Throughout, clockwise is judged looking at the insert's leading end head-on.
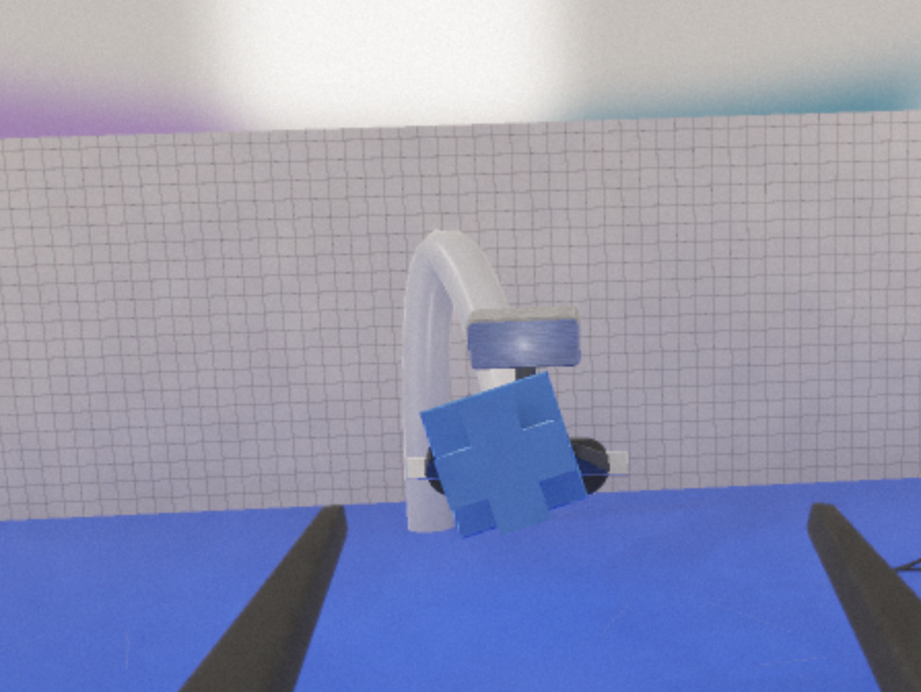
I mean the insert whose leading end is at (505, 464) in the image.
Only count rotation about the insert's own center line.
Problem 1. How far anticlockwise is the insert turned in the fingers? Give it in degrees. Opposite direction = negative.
17
